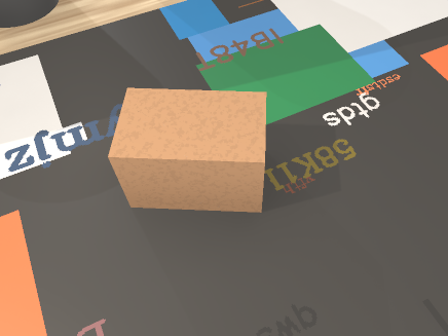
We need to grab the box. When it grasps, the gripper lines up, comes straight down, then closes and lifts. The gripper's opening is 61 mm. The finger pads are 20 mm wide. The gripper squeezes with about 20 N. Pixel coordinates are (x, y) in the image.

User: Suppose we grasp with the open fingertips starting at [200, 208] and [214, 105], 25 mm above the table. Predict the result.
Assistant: It's held firmly, and lifts cleanly.
